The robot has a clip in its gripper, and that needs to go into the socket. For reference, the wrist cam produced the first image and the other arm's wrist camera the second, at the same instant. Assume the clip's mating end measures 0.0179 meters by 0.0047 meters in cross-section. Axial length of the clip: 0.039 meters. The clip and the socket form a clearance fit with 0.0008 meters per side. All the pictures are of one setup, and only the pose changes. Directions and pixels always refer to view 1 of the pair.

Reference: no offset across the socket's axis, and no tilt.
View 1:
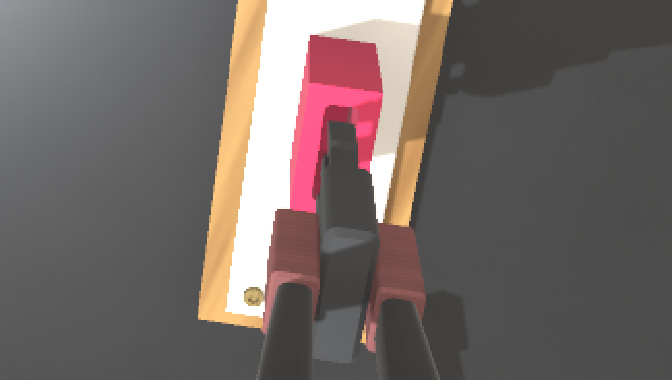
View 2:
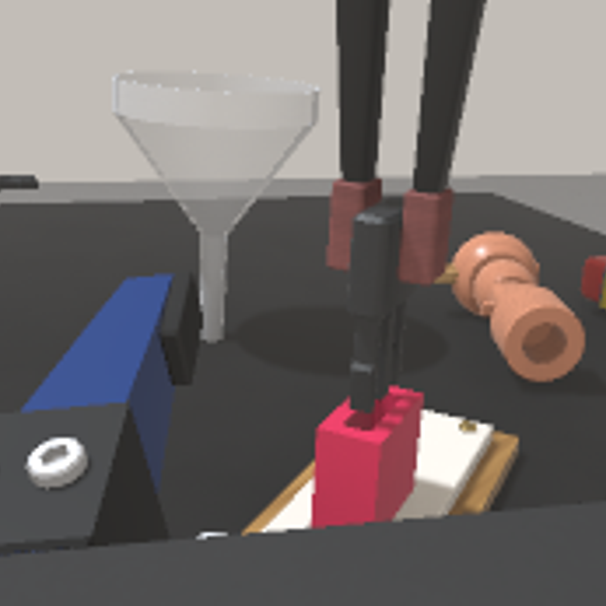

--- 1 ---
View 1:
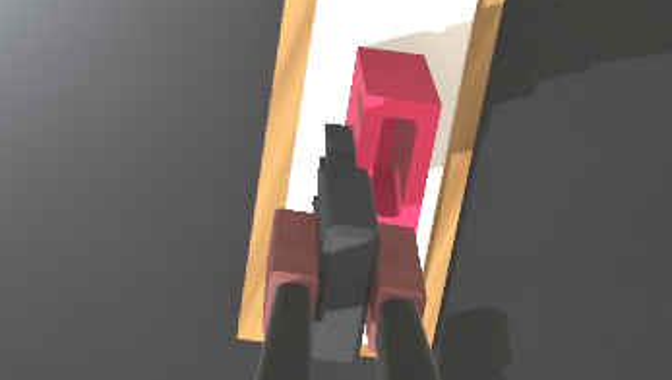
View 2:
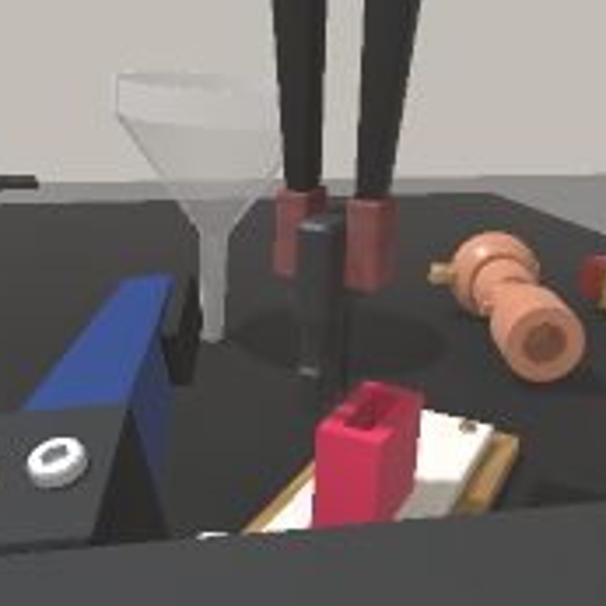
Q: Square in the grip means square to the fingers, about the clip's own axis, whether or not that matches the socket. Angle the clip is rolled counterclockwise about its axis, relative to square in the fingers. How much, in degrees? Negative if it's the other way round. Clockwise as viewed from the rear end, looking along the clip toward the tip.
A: 0
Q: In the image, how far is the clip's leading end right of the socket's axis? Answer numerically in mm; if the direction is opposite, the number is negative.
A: -10
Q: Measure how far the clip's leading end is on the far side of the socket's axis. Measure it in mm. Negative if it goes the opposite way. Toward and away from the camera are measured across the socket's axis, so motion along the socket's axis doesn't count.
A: -2
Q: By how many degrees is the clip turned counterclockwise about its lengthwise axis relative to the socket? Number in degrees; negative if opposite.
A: 0
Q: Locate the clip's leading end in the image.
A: (331, 165)
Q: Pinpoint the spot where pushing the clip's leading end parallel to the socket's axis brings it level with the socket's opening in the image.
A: (331, 165)

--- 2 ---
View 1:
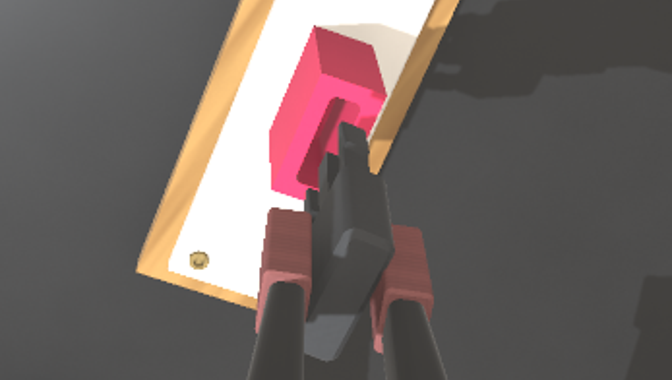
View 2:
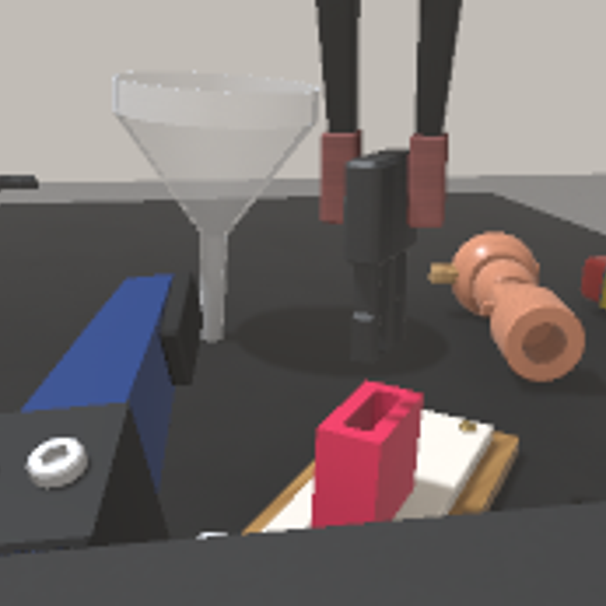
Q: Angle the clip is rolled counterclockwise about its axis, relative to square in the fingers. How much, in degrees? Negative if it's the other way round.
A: -16
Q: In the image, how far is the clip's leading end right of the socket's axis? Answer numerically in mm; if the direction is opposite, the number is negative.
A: +1
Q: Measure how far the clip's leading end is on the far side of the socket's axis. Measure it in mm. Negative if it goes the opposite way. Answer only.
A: -3
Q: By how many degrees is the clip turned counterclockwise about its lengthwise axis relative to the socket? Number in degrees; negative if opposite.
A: -2
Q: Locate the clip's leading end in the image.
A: (334, 163)
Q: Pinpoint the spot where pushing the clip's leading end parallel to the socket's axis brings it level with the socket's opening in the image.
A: (329, 130)

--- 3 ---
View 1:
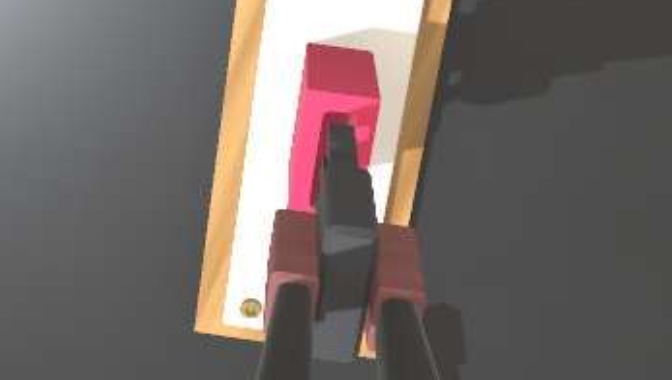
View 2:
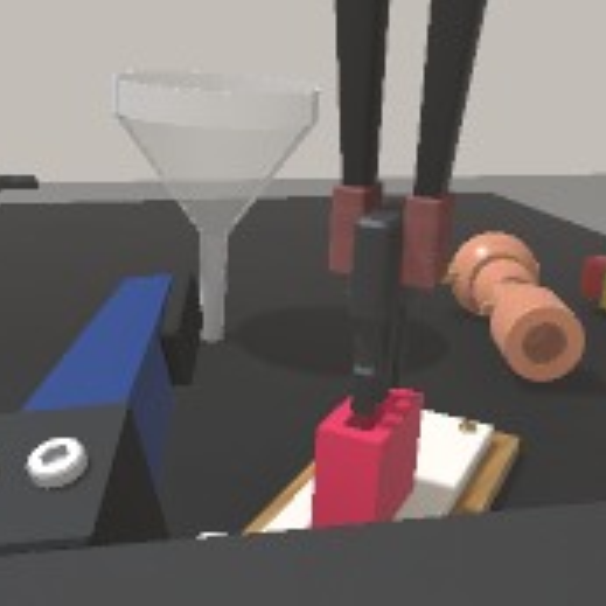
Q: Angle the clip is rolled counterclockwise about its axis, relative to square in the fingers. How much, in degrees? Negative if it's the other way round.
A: 0
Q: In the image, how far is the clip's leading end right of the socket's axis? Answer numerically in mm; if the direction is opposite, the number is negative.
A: 0
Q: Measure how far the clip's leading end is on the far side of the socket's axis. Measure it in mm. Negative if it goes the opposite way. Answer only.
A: 0
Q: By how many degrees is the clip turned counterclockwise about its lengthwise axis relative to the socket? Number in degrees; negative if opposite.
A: 0
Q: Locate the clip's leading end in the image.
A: (334, 165)
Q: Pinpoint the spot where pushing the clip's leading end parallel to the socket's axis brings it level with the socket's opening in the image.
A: (334, 159)

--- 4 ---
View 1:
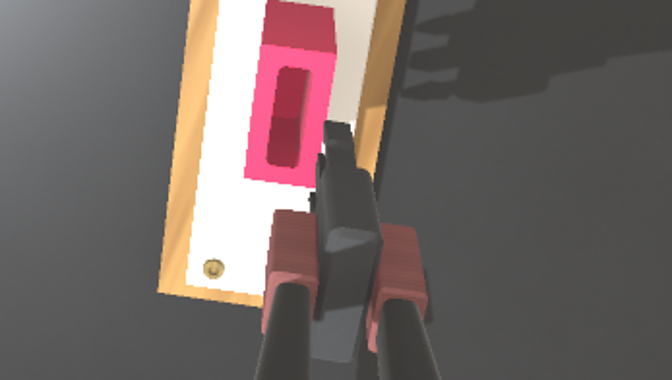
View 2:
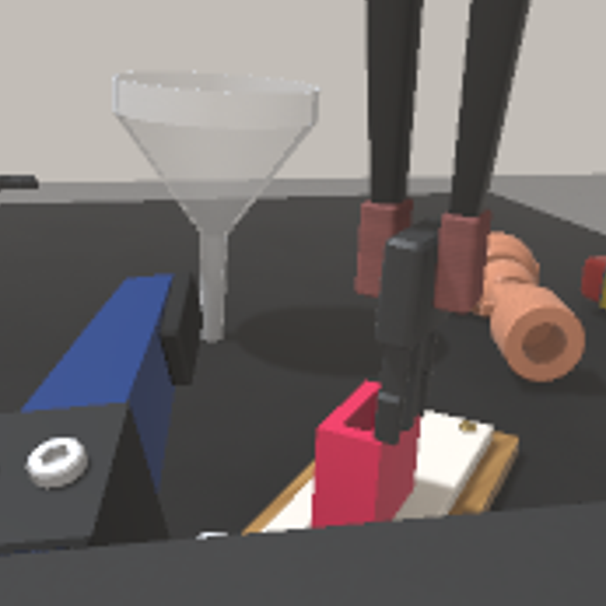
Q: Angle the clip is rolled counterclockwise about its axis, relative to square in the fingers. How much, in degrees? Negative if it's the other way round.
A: -2
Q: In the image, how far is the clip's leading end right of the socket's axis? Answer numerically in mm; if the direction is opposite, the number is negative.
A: +7
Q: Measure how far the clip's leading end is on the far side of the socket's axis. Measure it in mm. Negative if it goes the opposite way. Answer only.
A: +8
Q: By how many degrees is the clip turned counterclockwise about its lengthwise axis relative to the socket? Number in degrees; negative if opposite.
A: -2
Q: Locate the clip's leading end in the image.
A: (329, 162)
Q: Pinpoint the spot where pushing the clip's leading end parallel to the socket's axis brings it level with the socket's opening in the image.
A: (328, 158)
